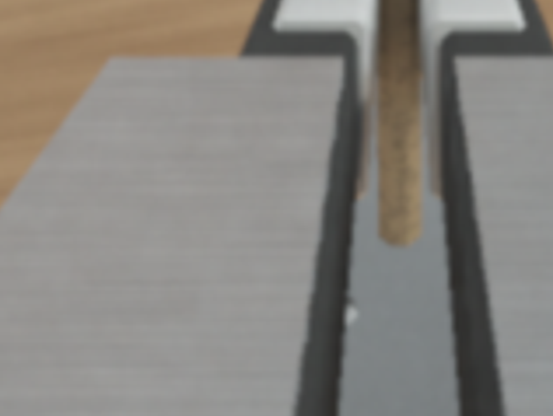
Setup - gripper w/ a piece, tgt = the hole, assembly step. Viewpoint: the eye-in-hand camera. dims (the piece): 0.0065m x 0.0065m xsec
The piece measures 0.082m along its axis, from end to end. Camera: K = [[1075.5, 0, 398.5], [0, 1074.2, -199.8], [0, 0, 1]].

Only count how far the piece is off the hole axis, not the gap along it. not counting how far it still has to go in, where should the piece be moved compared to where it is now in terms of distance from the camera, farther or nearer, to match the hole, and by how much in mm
nearer, 2.8 mm
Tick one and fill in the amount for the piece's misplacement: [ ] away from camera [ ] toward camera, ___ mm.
Away from camera, 2.8 mm
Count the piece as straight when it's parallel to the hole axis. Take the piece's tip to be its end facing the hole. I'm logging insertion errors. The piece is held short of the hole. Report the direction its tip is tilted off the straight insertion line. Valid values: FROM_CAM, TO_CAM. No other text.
TO_CAM
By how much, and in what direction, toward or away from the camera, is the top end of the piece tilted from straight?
4° away from the camera
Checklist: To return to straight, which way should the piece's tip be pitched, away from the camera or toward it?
The tip should be pitched 4° away from the camera.
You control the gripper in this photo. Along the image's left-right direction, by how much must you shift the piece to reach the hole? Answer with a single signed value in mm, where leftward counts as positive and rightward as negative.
+11.1 mm
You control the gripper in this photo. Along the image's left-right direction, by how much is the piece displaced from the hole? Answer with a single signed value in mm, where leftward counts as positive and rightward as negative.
-11.1 mm
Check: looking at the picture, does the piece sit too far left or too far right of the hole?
Too far right
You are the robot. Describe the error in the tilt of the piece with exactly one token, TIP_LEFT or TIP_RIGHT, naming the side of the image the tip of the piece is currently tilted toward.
TIP_LEFT
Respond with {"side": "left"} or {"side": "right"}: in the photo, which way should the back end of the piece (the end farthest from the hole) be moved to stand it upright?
{"side": "left"}
